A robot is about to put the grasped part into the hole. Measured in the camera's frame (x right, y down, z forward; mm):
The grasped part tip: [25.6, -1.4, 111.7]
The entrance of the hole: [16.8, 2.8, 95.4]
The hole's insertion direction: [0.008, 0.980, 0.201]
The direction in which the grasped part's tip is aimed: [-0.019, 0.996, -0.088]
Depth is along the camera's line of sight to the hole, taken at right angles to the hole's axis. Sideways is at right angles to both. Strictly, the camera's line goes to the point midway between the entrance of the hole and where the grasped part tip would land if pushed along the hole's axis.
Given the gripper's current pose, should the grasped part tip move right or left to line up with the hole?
left
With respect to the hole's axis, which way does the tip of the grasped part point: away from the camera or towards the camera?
towards
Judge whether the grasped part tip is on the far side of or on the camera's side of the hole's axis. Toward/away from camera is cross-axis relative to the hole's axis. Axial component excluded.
far side
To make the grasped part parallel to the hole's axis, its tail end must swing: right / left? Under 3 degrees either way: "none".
none
